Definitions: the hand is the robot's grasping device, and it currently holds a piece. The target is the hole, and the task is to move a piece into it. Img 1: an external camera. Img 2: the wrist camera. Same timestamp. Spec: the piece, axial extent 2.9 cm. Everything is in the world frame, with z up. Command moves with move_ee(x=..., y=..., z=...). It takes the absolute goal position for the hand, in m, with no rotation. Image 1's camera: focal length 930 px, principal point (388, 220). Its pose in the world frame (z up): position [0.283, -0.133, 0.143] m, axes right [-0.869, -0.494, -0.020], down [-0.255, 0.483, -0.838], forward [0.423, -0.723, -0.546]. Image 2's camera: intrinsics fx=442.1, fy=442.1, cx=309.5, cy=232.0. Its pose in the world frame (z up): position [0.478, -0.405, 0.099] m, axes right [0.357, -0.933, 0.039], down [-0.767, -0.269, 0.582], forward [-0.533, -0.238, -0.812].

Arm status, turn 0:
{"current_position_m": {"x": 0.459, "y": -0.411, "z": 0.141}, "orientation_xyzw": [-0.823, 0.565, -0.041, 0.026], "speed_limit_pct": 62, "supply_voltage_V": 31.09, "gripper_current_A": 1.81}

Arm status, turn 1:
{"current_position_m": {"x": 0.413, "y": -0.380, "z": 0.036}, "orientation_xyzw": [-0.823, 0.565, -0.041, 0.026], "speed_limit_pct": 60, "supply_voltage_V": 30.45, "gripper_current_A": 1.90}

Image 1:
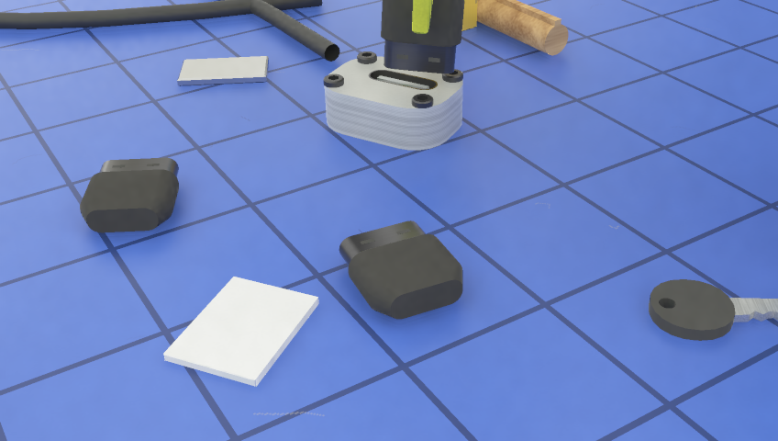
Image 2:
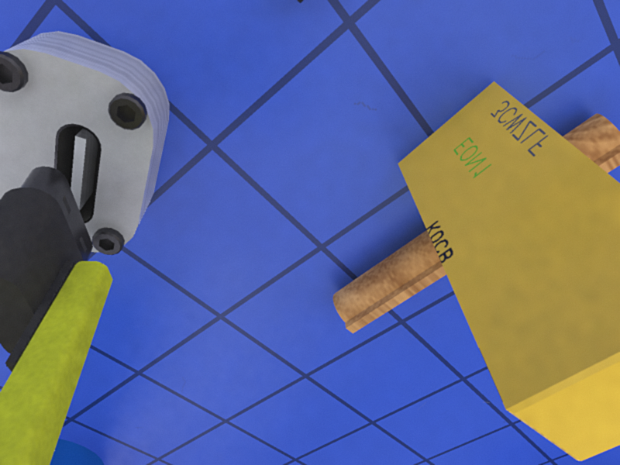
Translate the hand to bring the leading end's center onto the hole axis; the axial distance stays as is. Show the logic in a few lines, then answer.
Now at {"x": 0.413, "y": -0.380, "z": 0.036}
Move by {"x": 0.006, "y": 0.000, "z": 0.000}
x: 0.413 + 0.006 = 0.419
y: -0.380 + 0.000 = -0.380
z: 0.036 + 0.000 = 0.036
=> move_ee(x=0.419, y=-0.380, z=0.036)
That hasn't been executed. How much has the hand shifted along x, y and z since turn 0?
{"x": -0.046, "y": 0.031, "z": -0.105}
